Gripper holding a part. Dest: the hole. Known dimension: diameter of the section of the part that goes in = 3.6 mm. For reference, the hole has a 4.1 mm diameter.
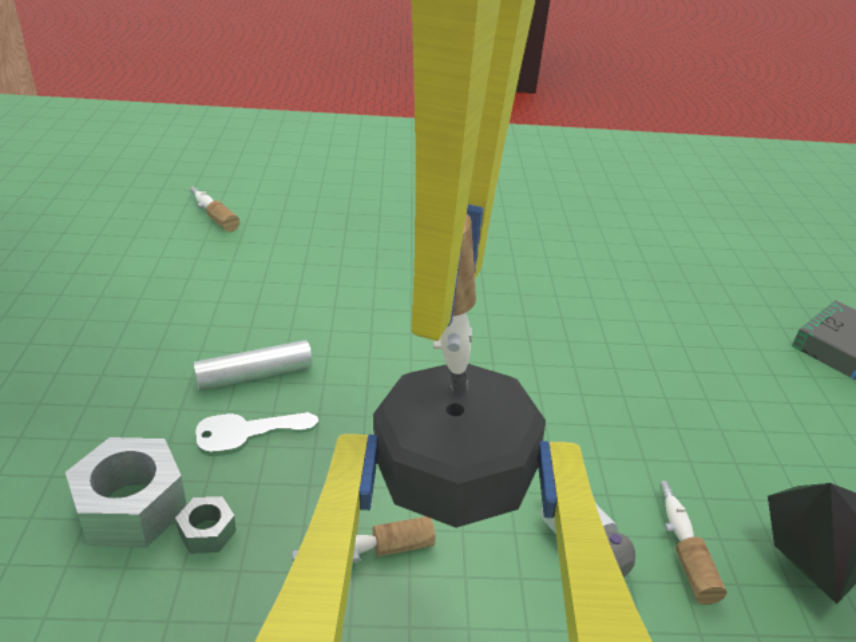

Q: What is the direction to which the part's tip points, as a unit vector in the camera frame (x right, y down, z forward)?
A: [0.09, 0.73, 0.68]
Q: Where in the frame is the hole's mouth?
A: [455, 409]
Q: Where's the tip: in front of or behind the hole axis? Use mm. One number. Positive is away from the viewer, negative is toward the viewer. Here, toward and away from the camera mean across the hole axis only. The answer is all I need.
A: 6.0
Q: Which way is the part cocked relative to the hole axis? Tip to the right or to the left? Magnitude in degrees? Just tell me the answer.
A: 5 degrees right
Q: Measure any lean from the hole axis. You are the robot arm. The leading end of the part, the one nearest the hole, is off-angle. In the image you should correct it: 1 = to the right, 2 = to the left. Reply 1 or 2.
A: 2
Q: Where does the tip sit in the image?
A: [459, 390]
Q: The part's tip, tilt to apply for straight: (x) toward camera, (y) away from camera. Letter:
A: x
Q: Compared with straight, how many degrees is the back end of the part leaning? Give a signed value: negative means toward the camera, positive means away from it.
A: -7°
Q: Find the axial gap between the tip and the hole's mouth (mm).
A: 0.4
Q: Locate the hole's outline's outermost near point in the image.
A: [454, 416]
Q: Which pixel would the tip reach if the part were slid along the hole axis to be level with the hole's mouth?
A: [459, 391]
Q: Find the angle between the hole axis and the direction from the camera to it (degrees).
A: 47
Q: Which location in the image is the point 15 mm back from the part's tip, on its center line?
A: [455, 342]
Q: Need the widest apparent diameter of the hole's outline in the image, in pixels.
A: 19
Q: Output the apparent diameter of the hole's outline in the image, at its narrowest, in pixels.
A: 13
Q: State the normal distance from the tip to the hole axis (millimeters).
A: 6.1
